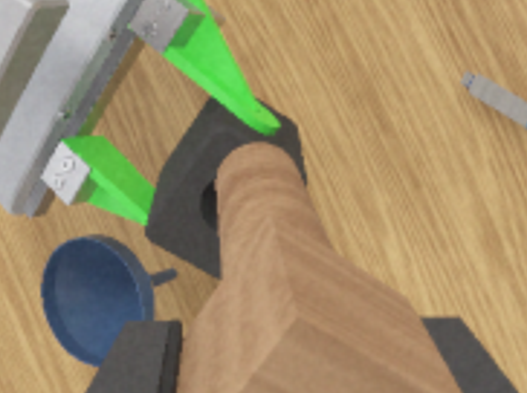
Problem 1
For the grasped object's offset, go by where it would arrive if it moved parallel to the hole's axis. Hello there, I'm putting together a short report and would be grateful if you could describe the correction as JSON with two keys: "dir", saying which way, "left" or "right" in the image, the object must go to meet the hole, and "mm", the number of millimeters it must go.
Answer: {"dir": "left", "mm": 6.1}
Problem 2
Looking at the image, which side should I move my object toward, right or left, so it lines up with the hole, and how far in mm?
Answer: Left, 6.1 mm
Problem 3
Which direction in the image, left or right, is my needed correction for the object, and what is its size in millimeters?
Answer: Left, 6.1 mm
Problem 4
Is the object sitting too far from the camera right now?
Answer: No
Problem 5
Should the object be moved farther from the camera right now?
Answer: Yes
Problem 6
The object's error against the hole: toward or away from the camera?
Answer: Toward
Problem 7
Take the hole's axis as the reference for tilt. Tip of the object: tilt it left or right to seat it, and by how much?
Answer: Right by 3°
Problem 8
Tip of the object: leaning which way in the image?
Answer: Left
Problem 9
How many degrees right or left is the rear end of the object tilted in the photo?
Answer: 3° right.
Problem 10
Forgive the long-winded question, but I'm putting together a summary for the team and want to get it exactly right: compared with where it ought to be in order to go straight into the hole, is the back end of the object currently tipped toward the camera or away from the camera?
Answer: Toward
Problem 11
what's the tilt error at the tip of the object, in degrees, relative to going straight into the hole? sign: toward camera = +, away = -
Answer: -8°
